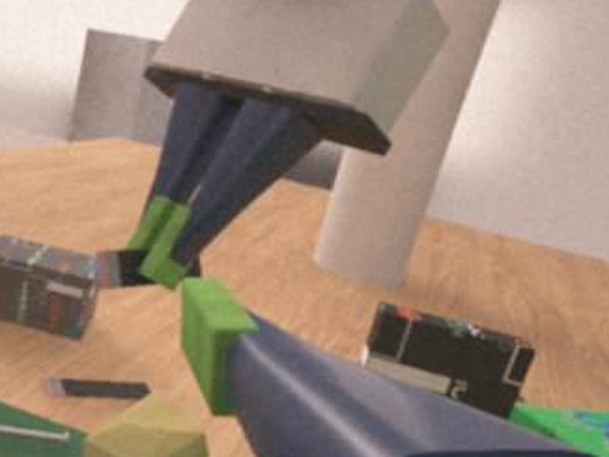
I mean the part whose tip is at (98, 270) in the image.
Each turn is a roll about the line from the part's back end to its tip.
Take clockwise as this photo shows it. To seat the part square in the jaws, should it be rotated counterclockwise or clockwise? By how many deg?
27° clockwise

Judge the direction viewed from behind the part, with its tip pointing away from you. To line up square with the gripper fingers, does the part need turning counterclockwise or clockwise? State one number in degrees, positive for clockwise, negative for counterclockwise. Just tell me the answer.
-27

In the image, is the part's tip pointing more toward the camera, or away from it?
toward

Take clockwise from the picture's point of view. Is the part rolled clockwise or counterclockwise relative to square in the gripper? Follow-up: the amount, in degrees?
27° counterclockwise
